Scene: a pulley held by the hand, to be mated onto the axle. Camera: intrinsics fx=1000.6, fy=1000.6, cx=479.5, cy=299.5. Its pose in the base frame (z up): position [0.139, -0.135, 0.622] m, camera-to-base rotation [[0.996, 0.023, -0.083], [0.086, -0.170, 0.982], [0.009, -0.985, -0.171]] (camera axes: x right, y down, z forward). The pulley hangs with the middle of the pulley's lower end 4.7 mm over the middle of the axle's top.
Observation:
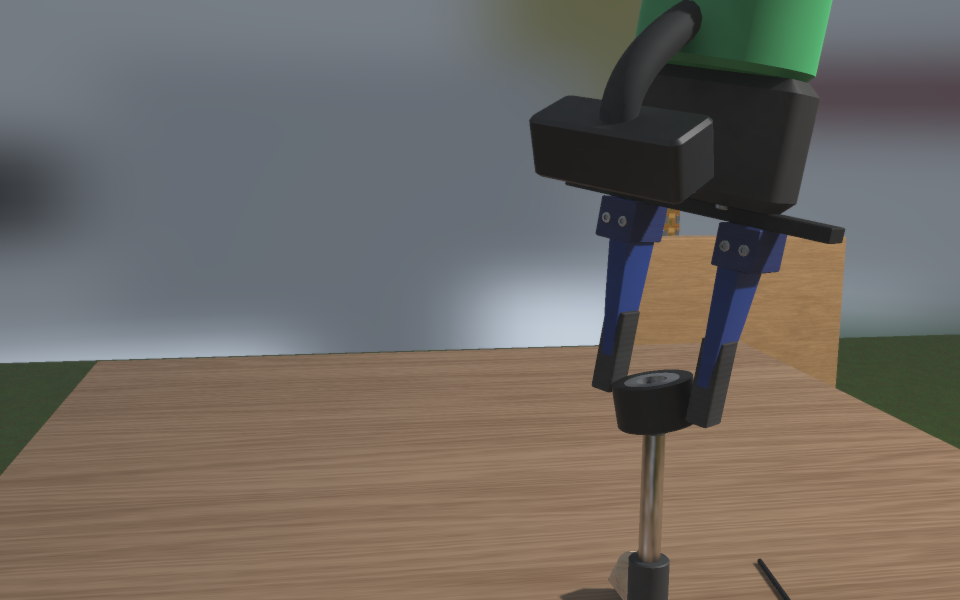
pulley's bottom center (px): (658, 423)
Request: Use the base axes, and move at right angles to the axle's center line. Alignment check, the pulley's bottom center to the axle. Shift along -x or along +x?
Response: -x
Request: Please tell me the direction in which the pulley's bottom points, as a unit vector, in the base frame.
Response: [0.18, -0.03, -0.98]
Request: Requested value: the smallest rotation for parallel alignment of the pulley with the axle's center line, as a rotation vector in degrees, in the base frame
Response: [2, 10, 0]
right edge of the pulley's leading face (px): (699, 418)
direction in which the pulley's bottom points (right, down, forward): [0.17, 0.98, 0.12]
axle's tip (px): (654, 432)
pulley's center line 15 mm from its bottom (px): (653, 388)
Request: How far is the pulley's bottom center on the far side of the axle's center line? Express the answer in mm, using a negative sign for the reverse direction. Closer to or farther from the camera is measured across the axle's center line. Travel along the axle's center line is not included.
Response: -1.7
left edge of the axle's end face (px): (642, 431)
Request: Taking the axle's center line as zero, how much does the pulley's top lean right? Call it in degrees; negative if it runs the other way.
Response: -10
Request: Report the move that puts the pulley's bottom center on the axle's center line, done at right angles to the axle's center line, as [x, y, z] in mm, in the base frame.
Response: [-1.4, 1.8, 0.0]
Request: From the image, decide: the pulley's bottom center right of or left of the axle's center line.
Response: right
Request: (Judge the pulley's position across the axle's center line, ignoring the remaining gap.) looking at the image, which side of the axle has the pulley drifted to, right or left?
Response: right
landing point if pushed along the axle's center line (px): (657, 434)
